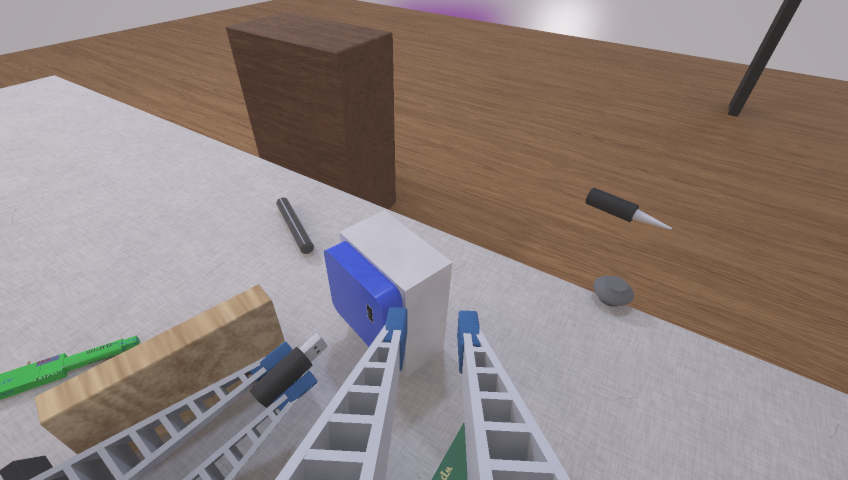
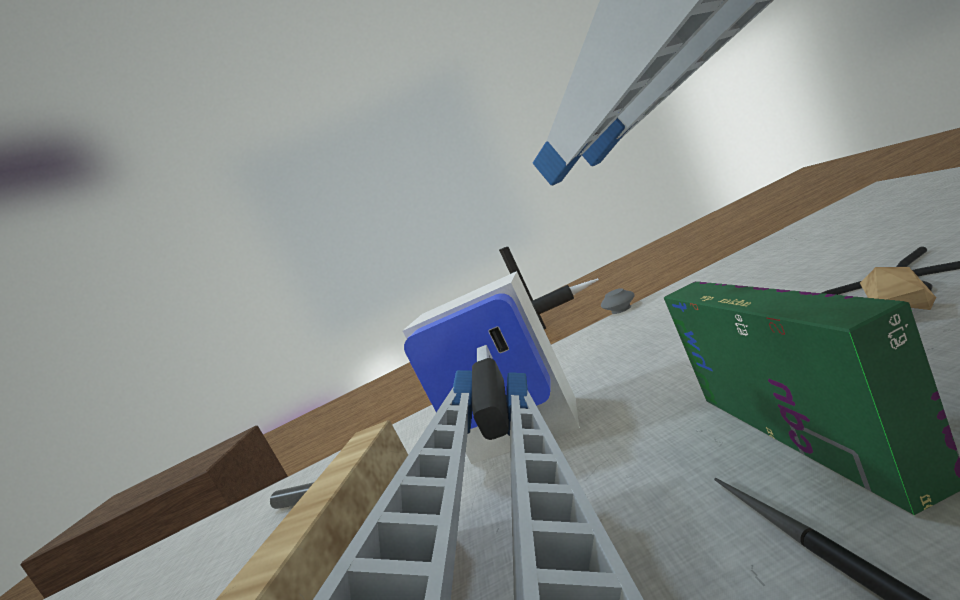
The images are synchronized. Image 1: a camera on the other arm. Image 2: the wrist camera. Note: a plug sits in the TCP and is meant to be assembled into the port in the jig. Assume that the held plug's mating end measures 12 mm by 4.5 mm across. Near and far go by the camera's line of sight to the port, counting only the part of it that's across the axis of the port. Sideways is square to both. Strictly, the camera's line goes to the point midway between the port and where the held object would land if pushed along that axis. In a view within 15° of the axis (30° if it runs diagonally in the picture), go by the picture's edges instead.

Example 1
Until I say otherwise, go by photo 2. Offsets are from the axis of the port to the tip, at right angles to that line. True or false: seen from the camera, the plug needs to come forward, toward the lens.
False

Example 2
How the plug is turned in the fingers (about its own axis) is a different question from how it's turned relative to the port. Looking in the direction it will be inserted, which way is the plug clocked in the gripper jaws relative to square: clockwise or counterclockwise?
Counterclockwise

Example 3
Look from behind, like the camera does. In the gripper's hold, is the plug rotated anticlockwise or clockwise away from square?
It's rotated anticlockwise by 24 degrees.

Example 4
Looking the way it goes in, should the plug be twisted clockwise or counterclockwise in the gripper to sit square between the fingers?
It should be twisted clockwise in the gripper.

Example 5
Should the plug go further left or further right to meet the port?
right

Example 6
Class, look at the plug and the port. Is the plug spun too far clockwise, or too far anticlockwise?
clockwise

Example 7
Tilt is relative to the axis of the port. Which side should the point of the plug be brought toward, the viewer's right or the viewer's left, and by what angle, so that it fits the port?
The viewer's right, 13°

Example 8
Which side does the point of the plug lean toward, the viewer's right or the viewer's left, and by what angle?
The viewer's left, 13°

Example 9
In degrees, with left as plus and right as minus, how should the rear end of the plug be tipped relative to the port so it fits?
+13°

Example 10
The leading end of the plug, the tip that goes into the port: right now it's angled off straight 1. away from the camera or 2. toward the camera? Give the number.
2
